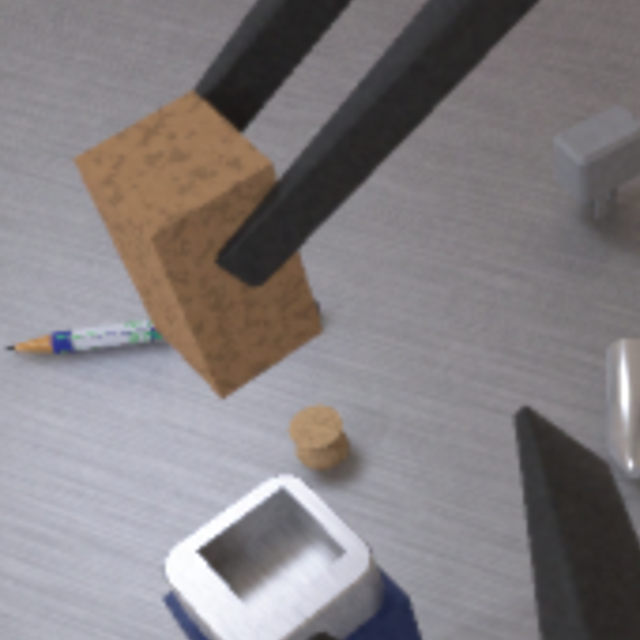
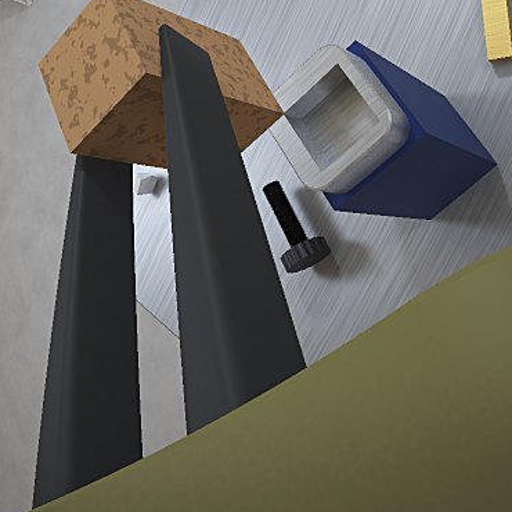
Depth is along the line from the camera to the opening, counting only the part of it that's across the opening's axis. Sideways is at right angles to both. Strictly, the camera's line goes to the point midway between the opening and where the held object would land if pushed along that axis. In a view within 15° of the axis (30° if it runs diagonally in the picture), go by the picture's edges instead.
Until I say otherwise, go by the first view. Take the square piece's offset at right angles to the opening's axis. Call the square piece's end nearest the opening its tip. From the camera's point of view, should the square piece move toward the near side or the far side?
Toward the near side.
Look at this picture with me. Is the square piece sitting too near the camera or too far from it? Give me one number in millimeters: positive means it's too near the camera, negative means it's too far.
-5 mm
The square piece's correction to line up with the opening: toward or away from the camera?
Toward
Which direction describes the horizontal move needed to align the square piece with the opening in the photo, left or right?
Left
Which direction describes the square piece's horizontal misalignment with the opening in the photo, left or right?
Right
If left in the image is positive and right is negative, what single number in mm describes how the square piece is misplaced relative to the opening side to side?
-14 mm
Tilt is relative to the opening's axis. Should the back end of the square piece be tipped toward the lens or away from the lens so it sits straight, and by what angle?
Away from the lens, 2°
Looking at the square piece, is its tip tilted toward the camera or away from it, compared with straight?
away
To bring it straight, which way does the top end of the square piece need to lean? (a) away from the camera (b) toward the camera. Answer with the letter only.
a
